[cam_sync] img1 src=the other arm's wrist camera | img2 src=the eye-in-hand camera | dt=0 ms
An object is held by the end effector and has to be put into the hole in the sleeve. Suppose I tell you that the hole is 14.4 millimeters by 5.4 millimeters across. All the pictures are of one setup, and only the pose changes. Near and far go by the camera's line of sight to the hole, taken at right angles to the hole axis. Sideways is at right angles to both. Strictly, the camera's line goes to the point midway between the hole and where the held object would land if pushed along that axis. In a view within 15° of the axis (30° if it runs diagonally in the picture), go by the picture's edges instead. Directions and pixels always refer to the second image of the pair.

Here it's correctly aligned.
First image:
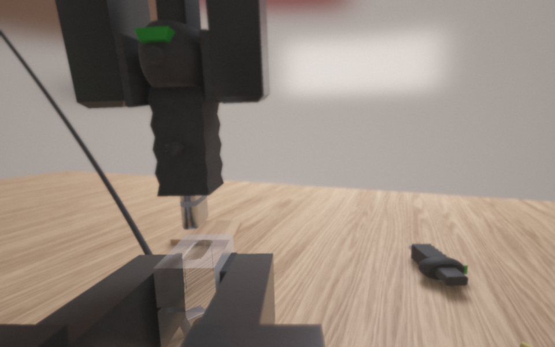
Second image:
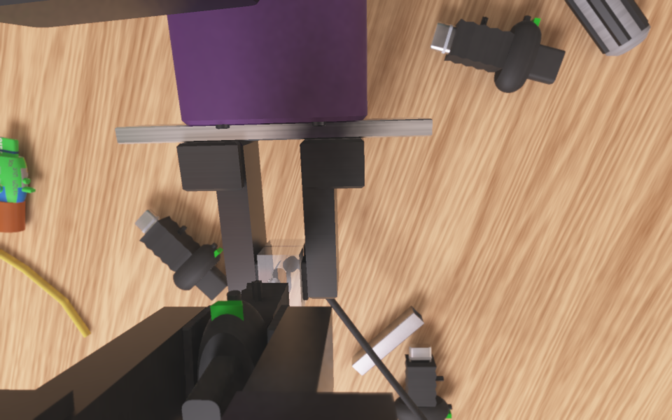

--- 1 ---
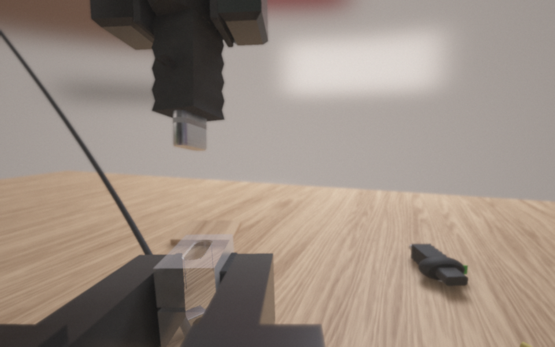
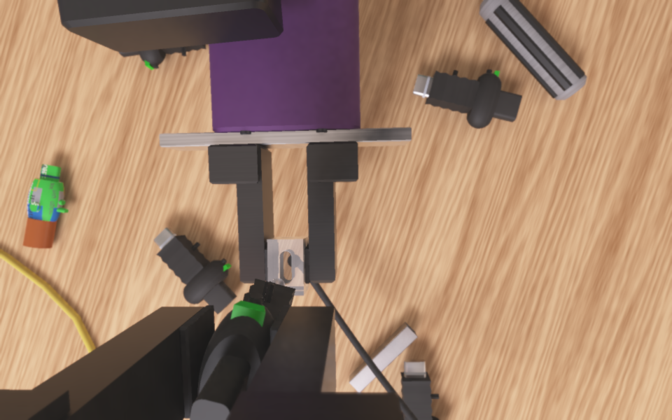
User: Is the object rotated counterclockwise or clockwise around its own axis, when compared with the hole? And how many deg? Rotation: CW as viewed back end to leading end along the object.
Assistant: clockwise, 16°
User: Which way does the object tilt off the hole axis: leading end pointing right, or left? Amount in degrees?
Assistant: 0°
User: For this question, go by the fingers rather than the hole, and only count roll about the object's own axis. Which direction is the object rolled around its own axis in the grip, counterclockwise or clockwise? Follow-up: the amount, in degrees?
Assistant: clockwise, 16°
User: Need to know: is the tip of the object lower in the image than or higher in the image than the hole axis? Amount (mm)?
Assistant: lower, 6 mm
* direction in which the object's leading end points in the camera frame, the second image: [0.04, -0.20, 0.98]
